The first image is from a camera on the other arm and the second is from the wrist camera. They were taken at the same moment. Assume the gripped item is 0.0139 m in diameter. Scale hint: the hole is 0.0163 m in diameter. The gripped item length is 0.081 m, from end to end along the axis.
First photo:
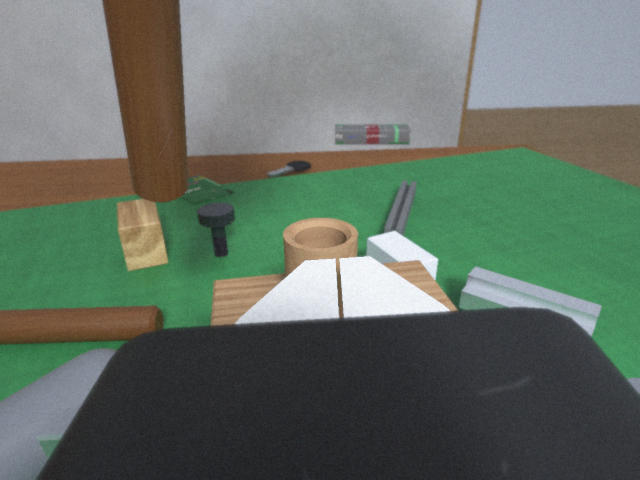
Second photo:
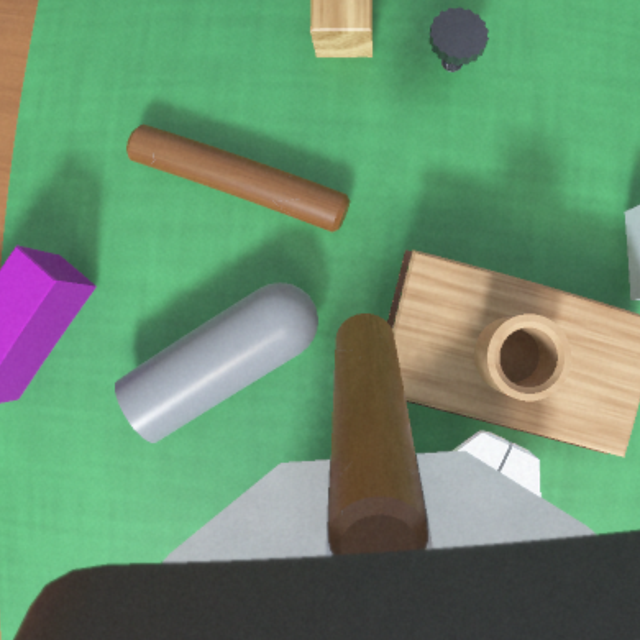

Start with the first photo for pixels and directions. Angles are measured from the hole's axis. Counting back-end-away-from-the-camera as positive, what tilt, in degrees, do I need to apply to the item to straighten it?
19 degrees
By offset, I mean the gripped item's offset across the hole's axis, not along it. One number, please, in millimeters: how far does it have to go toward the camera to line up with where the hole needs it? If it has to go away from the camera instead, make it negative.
-5.8 mm
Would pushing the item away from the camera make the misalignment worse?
No
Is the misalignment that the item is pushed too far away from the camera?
No
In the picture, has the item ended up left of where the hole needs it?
Yes
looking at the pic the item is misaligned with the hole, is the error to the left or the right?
to the left
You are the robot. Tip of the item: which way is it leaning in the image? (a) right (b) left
b
